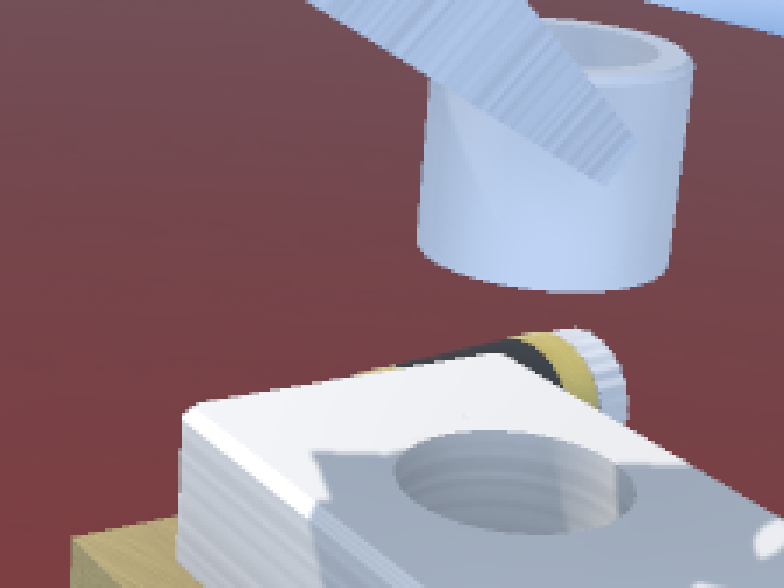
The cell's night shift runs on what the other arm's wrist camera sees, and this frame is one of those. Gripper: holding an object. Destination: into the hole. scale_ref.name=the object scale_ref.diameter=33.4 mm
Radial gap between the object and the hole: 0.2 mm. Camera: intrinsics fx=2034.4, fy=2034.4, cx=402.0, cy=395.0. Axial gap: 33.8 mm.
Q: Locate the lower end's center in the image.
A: (541, 249)
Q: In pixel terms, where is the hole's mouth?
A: (515, 480)
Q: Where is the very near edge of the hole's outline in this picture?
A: (509, 533)
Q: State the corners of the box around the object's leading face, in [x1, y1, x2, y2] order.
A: [416, 210, 667, 292]
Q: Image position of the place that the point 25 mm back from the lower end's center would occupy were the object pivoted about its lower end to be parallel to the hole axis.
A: (562, 63)
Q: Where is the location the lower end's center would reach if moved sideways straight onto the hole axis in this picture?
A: (540, 249)
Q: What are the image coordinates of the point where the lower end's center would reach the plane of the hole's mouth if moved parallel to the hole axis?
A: (516, 480)
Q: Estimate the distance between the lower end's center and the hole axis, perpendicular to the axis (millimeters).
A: 0.2 mm
